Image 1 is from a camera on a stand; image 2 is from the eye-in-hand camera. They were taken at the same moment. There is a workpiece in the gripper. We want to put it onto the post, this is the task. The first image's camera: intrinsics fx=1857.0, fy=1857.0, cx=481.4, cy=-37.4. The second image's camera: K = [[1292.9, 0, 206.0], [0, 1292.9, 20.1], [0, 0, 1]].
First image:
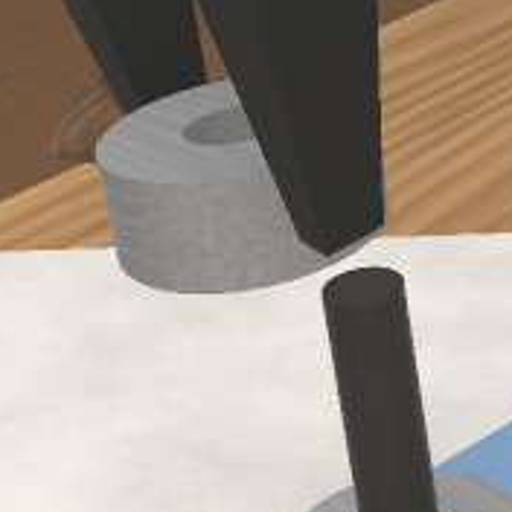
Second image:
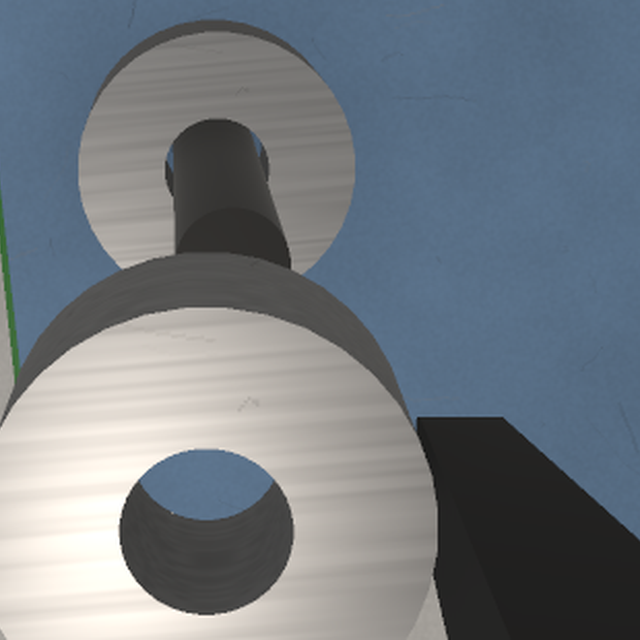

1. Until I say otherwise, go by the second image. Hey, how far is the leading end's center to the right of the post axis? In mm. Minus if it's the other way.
-4.0
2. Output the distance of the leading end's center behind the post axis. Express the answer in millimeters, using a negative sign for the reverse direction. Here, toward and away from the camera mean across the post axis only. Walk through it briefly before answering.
The second image: leading end at (206, 447), post at (232, 264)
The first image: leading end at (254, 230), post at (362, 286)
Let g be the gap along the axis, d the offset away from the second image's camera, and s the offset to the right in the second image
s ≈ -4.0 mm
In the second image it looks 14.2 mm out along the axis: 0.3 g + 0.95 d + 0.05 s = 14.2
In the first image it looks 8.9 mm out along the axis: 0.89 g - 0.26 d - 0.38 s = 8.9
Solving: g = 11.6 mm, d = 11.5 mm
Answer: 11.5
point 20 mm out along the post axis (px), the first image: (339, 141)
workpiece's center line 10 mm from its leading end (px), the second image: (206, 506)
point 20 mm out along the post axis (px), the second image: (246, 343)
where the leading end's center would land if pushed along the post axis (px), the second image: (202, 391)
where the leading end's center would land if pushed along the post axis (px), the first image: (269, 315)
